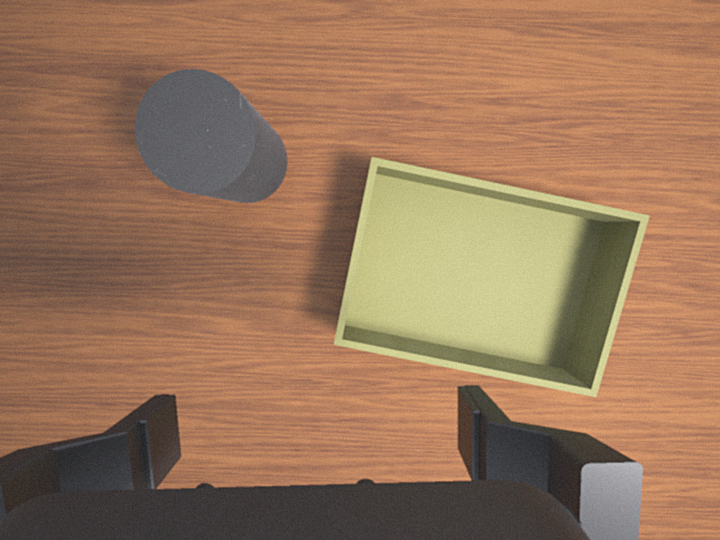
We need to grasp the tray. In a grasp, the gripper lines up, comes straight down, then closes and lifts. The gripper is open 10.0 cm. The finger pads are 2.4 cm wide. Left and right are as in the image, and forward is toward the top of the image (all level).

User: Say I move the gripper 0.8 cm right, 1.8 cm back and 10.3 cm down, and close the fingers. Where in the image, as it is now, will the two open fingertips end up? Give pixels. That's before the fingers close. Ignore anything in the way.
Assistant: (270, 367) and (427, 362)

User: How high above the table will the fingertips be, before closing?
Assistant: 1.5 cm

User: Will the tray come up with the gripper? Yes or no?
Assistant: No

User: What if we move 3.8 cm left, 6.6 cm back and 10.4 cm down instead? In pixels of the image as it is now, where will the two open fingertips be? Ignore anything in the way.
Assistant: (204, 435) and (356, 431)

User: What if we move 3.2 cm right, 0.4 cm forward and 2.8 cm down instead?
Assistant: (284, 382) and (515, 375)

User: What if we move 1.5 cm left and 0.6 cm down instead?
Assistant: (147, 416) and (413, 409)

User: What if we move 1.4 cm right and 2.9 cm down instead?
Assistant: (243, 390) and (472, 383)

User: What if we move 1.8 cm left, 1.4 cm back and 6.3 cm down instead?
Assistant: (205, 387) and (393, 382)

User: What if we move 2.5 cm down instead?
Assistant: (207, 394) and (442, 387)

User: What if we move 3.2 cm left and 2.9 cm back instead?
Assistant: (96, 499) and (367, 492)

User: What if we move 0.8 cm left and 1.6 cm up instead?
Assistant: (128, 451) and (443, 442)
